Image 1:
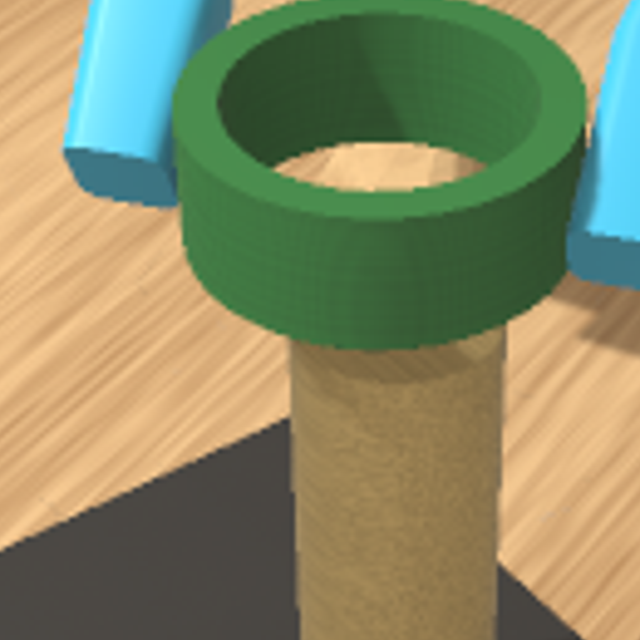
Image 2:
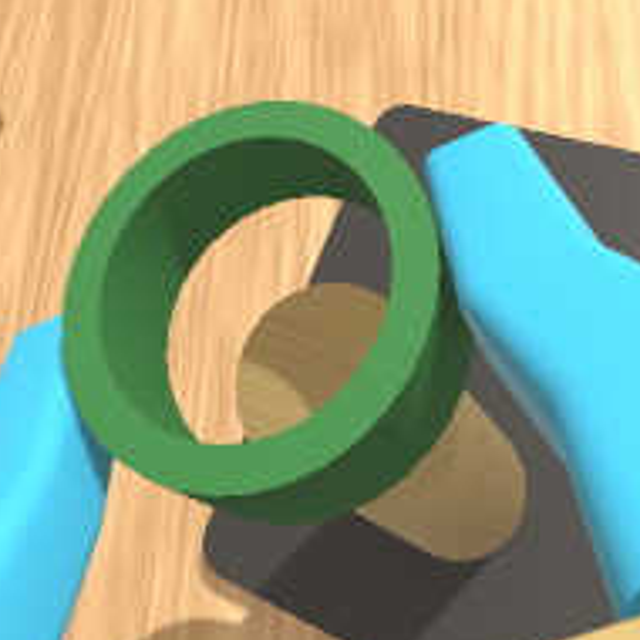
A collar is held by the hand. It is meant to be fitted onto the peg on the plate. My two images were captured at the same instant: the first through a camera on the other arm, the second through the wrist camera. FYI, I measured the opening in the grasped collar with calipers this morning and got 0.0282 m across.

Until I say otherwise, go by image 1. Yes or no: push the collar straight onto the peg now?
Yes. It's lined up and straight, so push it straight on.

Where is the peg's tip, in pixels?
[397, 313]

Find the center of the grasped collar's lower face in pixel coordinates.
[380, 229]

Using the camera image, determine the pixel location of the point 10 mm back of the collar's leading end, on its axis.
[379, 135]

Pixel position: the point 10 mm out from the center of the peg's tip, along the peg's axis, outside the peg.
[396, 226]

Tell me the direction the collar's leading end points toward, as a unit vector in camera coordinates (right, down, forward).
[0.01, 0.73, 0.68]

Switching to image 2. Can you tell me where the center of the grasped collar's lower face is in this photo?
[294, 328]

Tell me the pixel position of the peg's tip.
[324, 376]

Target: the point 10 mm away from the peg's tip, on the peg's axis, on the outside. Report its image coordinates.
[290, 347]

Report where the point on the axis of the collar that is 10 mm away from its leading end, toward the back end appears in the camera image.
[255, 293]

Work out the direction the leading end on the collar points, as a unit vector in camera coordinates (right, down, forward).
[0.38, 0.51, 0.77]

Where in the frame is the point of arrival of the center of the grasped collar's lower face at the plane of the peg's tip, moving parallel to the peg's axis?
[330, 359]

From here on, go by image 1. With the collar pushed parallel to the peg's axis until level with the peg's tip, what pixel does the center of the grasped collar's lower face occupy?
[381, 321]
